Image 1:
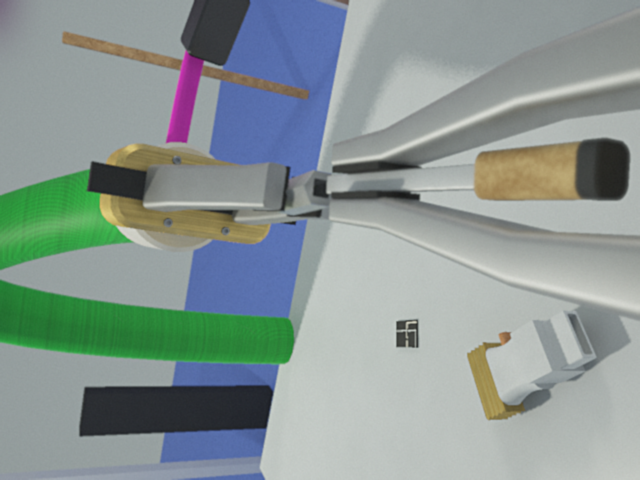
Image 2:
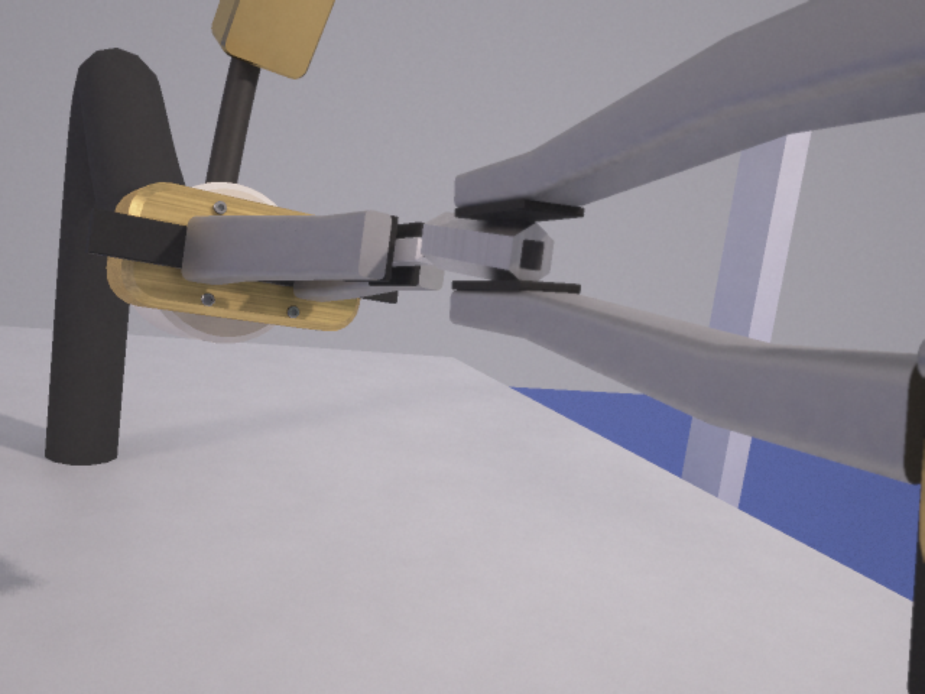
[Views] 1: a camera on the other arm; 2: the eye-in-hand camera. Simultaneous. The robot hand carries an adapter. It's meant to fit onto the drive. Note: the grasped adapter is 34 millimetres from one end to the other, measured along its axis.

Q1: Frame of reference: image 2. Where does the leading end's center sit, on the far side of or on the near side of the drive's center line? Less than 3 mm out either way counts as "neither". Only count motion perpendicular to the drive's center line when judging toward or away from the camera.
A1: neither
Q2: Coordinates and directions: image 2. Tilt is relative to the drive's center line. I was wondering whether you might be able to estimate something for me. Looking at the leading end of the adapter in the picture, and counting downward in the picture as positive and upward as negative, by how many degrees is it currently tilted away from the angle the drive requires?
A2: -8°
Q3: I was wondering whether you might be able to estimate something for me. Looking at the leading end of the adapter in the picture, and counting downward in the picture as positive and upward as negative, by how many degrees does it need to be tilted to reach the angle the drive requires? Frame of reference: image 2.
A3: +8°
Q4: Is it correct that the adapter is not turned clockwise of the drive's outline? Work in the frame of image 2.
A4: Yes
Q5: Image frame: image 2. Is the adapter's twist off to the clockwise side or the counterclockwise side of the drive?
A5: counterclockwise
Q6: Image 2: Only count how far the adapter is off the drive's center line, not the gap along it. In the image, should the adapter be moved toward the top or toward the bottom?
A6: Bottom
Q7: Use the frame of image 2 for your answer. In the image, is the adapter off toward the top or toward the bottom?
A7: Top
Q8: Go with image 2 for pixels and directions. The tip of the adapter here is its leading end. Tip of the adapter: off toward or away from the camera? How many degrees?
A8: Toward, 4°
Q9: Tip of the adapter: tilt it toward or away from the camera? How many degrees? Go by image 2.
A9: Away, 4°
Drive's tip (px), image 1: [332, 185]
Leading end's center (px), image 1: [321, 188]
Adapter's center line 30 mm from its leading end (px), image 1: [290, 197]
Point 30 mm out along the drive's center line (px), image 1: [291, 187]
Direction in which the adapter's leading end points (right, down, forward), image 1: [0.43, -0.05, -0.90]
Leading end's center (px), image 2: [441, 240]
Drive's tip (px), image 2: [429, 250]
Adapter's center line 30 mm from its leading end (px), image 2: [520, 253]
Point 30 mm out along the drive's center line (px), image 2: [499, 246]
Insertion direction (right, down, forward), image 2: [-0.57, -0.06, 0.82]
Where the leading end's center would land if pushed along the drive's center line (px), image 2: [435, 240]
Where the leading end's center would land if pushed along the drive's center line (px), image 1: [325, 188]
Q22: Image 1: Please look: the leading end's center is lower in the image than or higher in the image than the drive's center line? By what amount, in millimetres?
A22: Lower, 0.9 mm
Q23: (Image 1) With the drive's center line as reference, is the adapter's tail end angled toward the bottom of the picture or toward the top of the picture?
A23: Down
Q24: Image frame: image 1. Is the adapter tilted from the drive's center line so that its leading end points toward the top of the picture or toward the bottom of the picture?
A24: Up
